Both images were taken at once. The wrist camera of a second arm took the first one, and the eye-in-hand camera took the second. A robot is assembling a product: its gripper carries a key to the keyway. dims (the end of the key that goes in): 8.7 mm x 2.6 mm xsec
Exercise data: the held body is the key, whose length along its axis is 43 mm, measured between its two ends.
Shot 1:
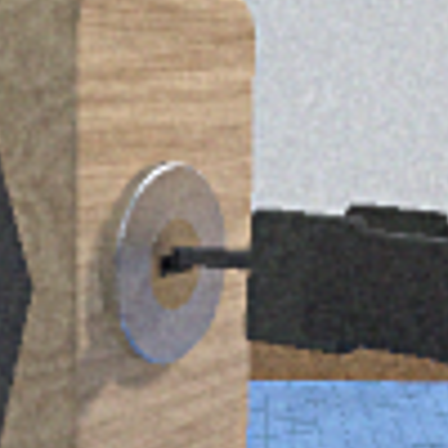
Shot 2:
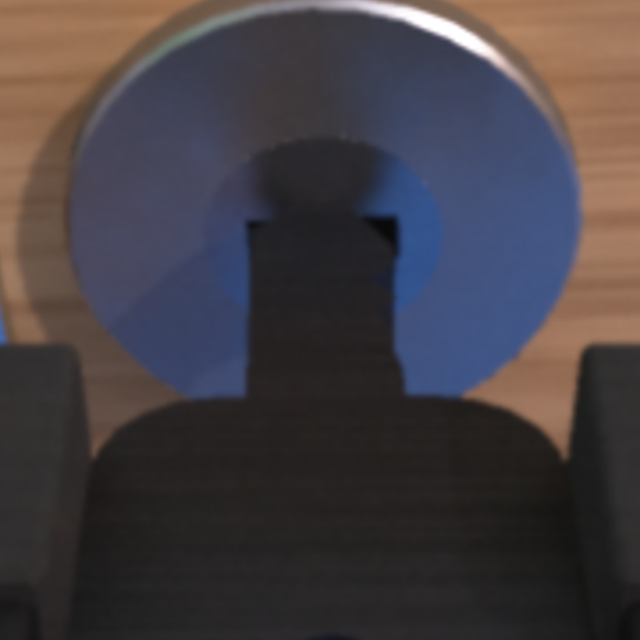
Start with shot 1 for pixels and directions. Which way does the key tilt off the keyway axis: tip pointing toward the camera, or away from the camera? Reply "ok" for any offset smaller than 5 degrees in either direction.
ok
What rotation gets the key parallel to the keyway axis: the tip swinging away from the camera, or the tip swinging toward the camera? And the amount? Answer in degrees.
0 degrees
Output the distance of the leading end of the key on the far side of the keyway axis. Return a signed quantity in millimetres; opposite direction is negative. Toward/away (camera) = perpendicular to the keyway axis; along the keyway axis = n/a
-0.2
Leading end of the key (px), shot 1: (177, 254)
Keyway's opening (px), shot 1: (175, 264)
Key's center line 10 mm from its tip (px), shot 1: (231, 258)
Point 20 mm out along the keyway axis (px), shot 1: (286, 275)
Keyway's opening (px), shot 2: (323, 239)
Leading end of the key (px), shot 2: (323, 220)
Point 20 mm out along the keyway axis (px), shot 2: (324, 458)
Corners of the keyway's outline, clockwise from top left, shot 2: (245, 220), (398, 213), (399, 258), (249, 264)
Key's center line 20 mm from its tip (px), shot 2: (327, 432)
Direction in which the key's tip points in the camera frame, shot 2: [-0.01, -0.70, 0.72]
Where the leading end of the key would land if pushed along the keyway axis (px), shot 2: (323, 218)
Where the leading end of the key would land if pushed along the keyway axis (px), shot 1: (176, 254)
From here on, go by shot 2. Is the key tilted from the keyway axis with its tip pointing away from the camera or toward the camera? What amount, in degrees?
Away, 1 degree
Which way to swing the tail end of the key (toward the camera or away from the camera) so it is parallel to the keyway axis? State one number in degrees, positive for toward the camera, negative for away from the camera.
-1
